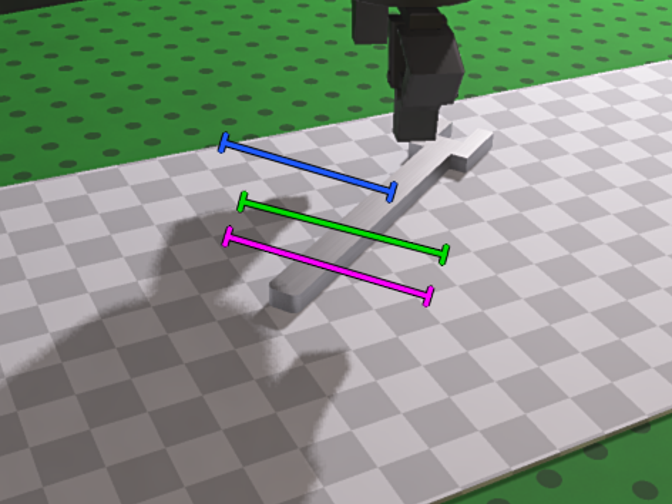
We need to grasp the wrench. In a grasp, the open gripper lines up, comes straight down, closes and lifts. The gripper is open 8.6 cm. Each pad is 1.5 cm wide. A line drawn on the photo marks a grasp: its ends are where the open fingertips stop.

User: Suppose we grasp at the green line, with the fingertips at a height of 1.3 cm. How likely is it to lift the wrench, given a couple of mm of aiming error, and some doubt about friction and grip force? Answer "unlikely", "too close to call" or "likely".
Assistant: unlikely
